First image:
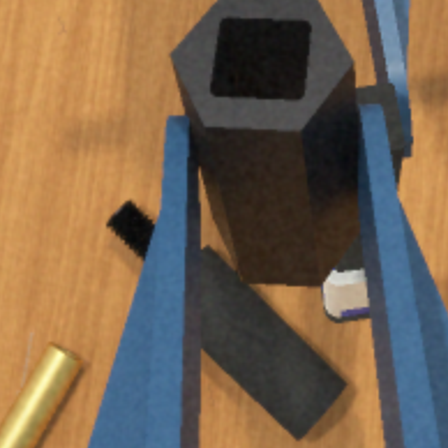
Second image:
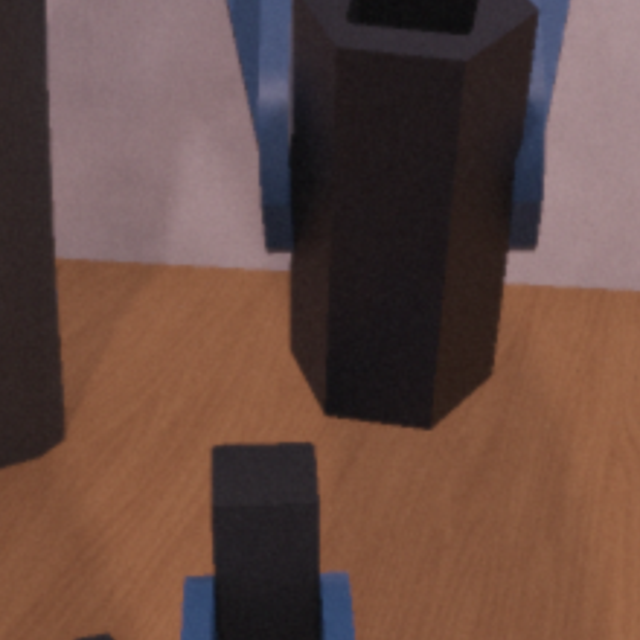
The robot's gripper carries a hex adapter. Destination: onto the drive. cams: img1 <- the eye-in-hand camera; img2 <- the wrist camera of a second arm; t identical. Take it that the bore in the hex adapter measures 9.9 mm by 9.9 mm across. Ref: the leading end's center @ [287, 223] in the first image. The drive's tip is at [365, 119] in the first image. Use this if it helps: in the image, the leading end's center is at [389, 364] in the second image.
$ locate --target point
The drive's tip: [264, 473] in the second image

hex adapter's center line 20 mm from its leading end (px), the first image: [275, 147]
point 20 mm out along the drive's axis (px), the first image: [368, 66]
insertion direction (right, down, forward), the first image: [0.02, 0.45, 0.89]
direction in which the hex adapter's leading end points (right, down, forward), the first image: [0.06, 0.62, 0.78]
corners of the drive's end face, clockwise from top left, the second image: [211, 444], [315, 441], [319, 503], [210, 506]
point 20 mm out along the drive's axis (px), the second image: [259, 274]
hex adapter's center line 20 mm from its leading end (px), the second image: [401, 194]
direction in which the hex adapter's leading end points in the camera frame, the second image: [-0.01, 0.73, 0.68]
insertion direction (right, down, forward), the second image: [0.01, 0.85, 0.52]
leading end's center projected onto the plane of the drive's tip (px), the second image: [389, 390]
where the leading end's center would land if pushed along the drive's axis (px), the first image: [288, 229]
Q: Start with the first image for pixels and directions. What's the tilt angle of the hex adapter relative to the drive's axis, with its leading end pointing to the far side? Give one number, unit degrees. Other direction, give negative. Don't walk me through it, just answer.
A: -11
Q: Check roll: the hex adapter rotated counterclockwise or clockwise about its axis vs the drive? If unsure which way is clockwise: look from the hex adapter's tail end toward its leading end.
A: clockwise
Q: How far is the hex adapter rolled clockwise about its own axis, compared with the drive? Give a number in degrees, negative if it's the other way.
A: 12
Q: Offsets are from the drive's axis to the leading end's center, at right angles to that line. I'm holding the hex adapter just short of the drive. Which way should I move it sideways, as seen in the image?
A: Right.
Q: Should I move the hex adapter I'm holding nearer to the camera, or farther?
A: I should move it farther.
